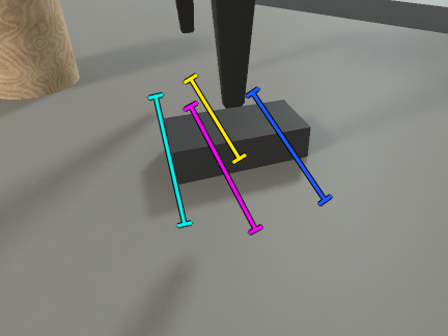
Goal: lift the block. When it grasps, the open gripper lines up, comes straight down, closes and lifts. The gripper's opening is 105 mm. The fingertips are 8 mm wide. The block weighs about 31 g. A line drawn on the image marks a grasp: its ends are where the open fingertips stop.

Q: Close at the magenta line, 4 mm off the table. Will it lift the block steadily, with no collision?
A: Yes
